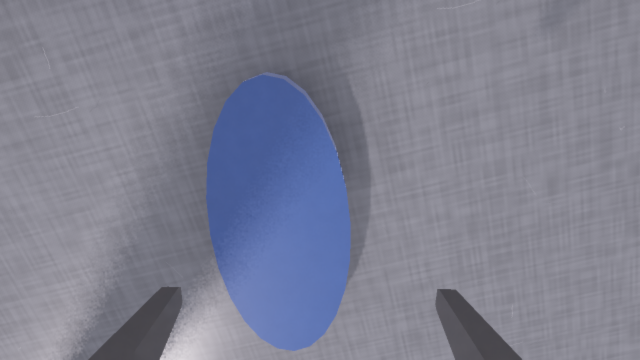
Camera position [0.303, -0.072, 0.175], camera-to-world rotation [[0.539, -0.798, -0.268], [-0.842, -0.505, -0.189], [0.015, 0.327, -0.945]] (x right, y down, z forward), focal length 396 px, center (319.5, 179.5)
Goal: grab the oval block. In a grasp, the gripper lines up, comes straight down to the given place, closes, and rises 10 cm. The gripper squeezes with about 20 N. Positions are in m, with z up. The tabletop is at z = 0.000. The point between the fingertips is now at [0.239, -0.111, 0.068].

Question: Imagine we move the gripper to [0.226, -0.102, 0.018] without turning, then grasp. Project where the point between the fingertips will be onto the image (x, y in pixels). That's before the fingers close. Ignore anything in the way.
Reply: [278, 238]

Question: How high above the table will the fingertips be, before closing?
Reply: 0.018 m

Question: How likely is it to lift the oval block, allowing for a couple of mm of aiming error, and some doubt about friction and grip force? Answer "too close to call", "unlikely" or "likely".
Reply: unlikely
